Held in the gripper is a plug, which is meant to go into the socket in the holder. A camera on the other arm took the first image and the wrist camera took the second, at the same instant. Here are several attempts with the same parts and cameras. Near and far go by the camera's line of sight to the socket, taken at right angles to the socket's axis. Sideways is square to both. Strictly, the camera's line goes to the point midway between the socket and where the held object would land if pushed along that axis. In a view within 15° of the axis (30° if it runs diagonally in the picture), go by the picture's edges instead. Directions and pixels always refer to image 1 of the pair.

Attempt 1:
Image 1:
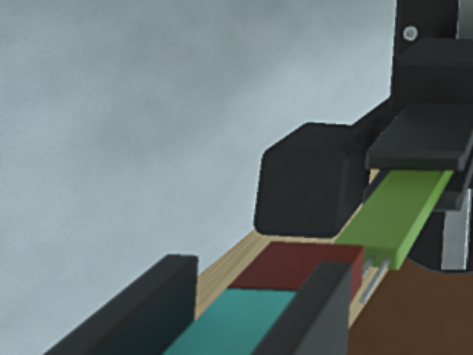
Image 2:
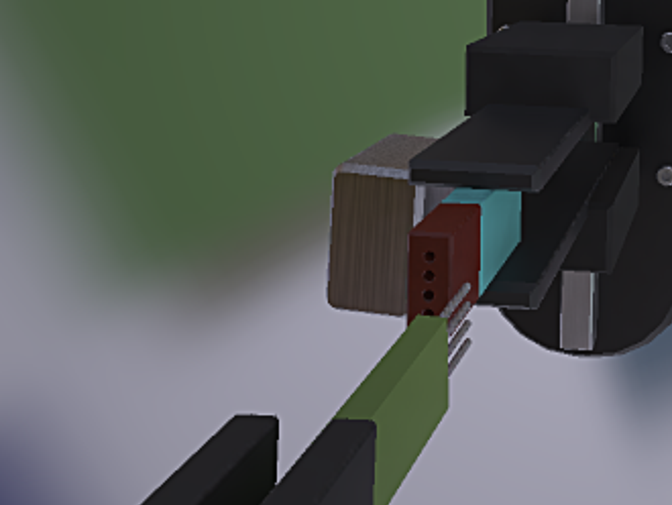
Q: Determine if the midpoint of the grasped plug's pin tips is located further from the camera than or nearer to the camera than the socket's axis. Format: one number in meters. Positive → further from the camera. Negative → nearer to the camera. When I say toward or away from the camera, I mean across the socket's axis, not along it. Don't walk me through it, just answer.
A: 0.003

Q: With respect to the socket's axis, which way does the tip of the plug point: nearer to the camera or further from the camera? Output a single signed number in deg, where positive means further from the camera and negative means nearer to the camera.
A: 5

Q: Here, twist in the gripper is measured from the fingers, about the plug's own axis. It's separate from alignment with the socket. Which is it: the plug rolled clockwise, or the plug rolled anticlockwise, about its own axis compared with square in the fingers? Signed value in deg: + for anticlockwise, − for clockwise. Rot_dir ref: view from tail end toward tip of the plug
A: 0
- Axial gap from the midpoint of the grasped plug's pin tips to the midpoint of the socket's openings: 0.000 m

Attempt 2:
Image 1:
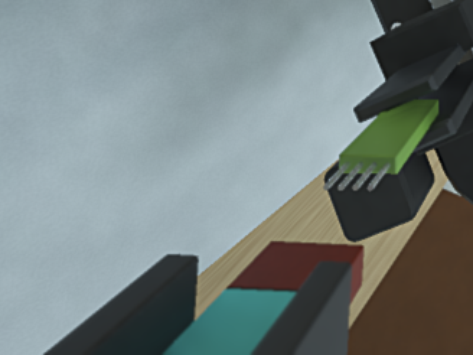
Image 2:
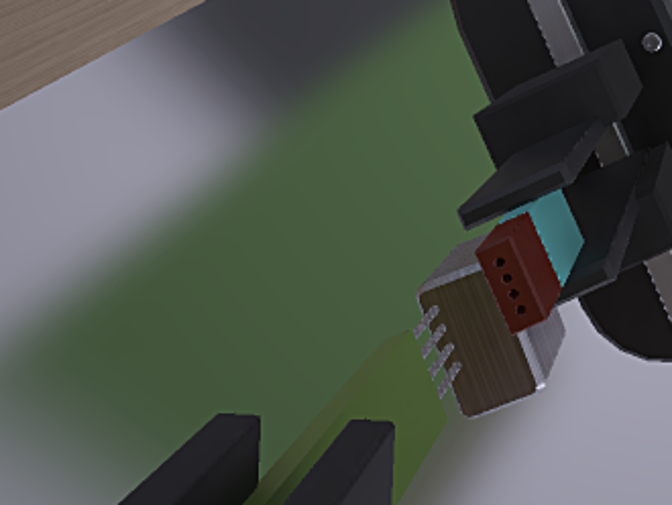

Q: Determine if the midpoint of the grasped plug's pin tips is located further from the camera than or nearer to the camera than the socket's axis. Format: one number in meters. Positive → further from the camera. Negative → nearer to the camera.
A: -0.002

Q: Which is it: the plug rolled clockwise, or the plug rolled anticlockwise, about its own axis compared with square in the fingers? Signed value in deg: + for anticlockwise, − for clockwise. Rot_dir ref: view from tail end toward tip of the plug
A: 25
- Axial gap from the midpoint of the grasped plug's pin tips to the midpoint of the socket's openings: 0.012 m

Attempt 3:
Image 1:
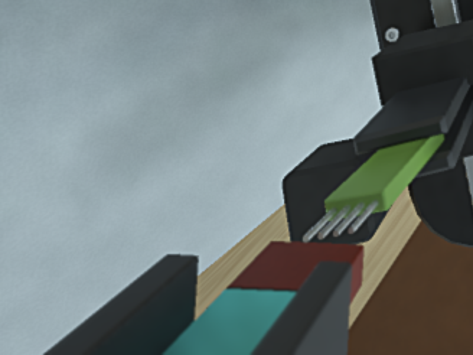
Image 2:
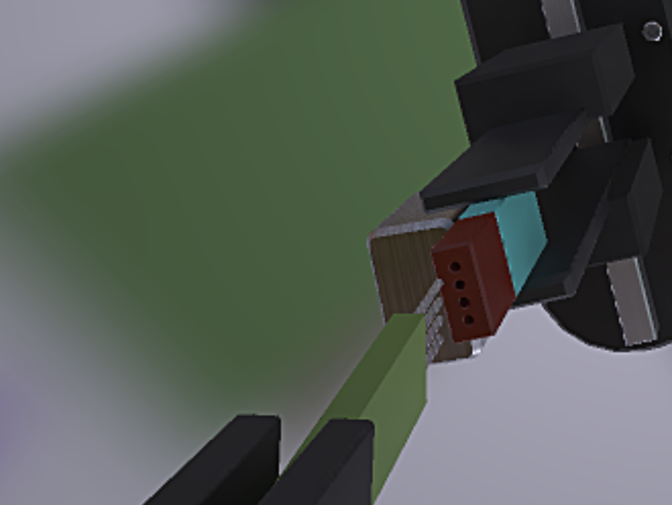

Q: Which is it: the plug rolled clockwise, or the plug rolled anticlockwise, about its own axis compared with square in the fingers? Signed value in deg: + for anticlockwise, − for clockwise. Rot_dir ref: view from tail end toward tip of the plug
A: 0
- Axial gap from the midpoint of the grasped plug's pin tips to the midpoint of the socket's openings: 0.005 m

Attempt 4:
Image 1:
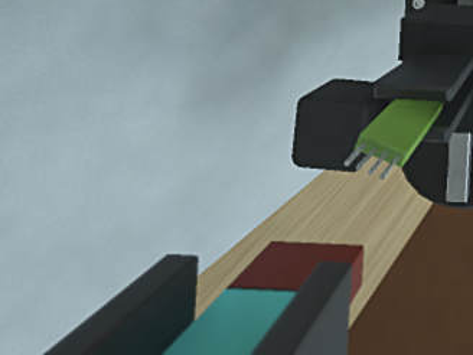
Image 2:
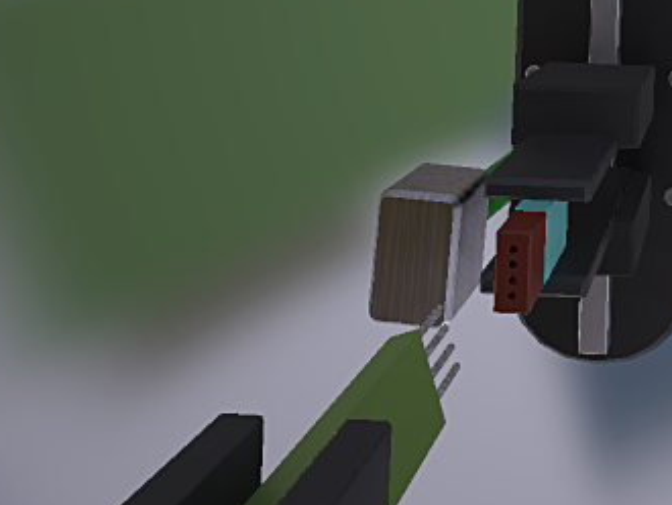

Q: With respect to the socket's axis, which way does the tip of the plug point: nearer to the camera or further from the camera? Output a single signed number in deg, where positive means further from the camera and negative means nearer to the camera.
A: 0

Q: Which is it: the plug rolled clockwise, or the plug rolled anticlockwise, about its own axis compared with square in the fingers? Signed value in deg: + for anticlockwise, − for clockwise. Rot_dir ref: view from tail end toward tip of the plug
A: 19
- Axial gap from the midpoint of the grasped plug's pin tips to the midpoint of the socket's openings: 0.024 m

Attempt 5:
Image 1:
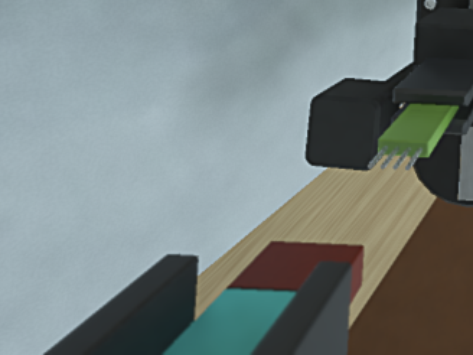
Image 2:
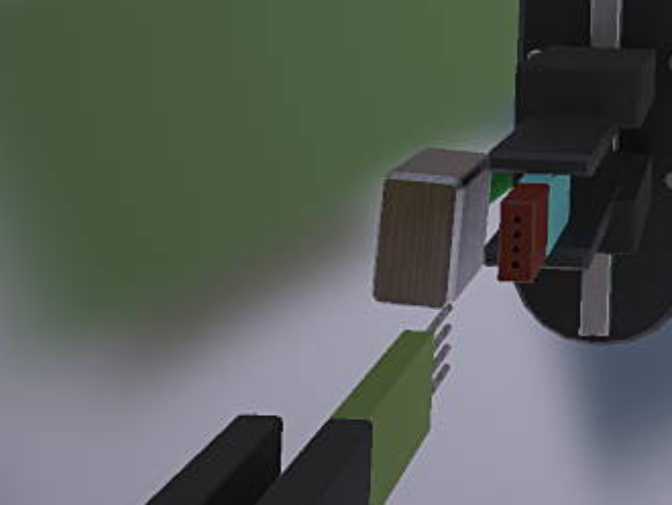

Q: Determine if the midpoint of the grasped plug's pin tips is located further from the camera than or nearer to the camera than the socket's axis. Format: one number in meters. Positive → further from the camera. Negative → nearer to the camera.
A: 0.000

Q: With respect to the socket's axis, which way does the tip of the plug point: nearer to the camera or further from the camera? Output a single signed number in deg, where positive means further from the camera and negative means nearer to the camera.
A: 0

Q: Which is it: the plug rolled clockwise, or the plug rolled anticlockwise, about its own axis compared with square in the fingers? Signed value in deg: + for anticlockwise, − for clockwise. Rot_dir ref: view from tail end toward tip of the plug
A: 0
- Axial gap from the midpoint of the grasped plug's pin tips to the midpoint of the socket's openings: 0.025 m
